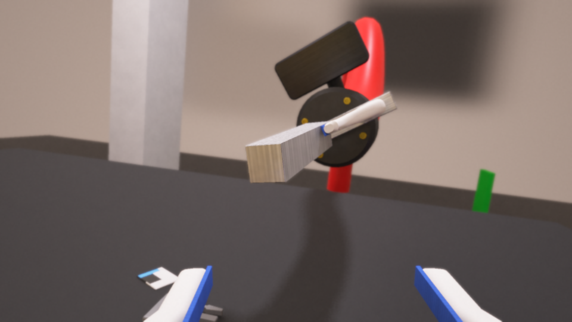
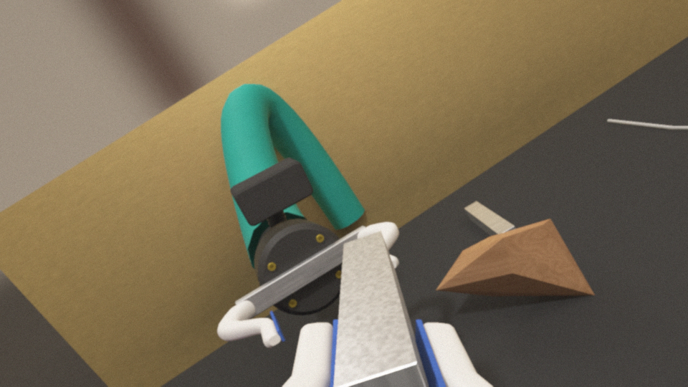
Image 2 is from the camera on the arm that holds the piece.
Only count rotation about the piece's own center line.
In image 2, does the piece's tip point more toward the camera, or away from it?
away

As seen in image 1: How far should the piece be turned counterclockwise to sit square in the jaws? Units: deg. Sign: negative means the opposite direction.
20

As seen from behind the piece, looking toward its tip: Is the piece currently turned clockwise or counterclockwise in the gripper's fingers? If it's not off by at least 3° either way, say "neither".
counterclockwise

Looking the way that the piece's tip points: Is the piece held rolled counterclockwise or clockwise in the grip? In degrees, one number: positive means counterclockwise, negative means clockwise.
20

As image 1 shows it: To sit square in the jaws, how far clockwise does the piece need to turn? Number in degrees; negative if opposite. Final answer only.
-20
